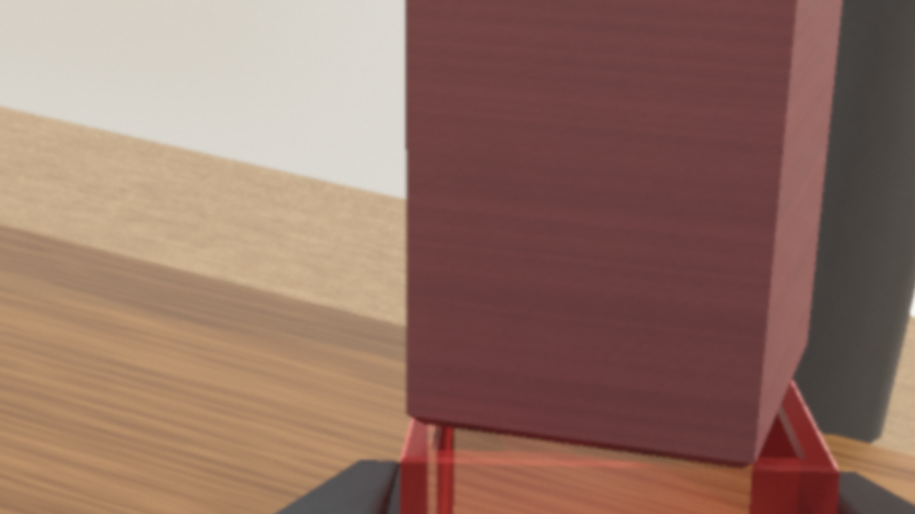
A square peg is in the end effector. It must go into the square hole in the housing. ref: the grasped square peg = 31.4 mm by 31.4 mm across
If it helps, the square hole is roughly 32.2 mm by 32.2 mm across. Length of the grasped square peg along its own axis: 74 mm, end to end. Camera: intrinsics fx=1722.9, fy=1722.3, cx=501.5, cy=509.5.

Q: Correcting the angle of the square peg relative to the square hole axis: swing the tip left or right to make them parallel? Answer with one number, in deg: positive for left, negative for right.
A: -1
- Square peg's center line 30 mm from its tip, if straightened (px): (630, 65)
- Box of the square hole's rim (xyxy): [436, 359, 800, 456]
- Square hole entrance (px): (611, 403)
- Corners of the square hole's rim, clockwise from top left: (455, 359), (758, 366), (800, 456), (436, 448)
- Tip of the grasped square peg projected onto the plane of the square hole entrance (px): (616, 411)
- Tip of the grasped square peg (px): (617, 388)
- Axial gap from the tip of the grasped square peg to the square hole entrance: 2 mm

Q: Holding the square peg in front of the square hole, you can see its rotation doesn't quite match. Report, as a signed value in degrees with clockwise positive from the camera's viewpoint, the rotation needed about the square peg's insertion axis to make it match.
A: -15 degrees
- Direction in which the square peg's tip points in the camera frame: [-0.02, 0.90, 0.43]

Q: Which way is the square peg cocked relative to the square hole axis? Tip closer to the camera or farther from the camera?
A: Farther

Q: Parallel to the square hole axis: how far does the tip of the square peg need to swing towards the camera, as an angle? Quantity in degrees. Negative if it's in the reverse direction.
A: +7

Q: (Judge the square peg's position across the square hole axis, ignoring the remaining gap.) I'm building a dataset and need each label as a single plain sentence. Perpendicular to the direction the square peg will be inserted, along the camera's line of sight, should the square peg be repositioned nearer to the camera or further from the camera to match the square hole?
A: It should be repositioned further from the camera.

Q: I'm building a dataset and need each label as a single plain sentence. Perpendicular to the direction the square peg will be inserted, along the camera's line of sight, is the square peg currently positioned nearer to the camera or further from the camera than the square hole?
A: It is positioned nearer to the camera.

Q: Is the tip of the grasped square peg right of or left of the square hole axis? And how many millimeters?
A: 0 mm

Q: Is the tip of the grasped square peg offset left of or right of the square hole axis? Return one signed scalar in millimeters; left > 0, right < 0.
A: 0
